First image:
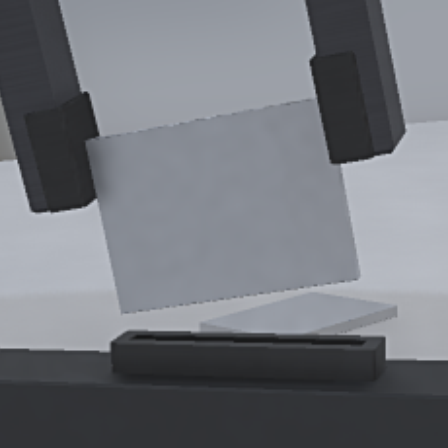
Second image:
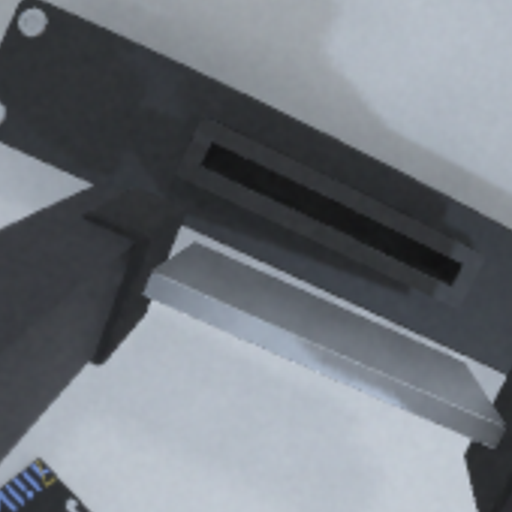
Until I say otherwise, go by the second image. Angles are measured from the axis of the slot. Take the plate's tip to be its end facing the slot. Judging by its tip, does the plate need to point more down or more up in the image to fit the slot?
up
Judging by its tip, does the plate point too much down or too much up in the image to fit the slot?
down
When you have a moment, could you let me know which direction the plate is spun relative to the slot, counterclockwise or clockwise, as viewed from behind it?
Counterclockwise
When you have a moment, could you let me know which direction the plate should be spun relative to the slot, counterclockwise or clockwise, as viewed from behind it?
Clockwise
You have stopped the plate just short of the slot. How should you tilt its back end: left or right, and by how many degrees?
Right, 7.3°
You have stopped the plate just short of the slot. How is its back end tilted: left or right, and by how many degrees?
Left, 7.3°
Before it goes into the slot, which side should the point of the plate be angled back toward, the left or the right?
It should be angled back toward the left.
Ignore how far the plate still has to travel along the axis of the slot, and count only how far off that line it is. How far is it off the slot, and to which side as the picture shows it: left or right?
4 mm to the left
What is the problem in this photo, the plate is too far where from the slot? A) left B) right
A
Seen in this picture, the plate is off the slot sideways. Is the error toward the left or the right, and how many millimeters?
Toward the left, 4 mm
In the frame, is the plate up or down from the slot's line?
It's down from the line in the frame.
